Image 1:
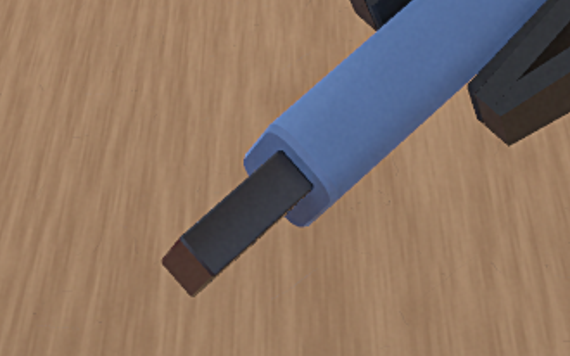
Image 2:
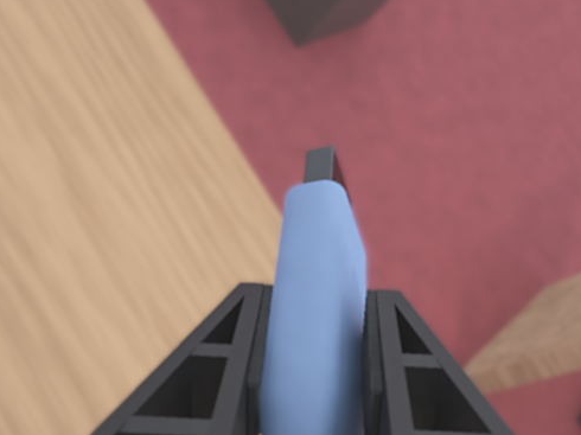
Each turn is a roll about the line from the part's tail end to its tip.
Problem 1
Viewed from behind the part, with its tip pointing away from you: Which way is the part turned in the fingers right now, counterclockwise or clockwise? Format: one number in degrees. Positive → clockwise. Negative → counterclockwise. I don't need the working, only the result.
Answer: -17.6
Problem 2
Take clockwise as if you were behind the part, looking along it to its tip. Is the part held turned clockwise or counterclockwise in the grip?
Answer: Counterclockwise
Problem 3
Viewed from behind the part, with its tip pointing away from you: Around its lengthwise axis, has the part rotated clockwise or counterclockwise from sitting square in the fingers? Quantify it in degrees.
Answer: 17.6° counterclockwise
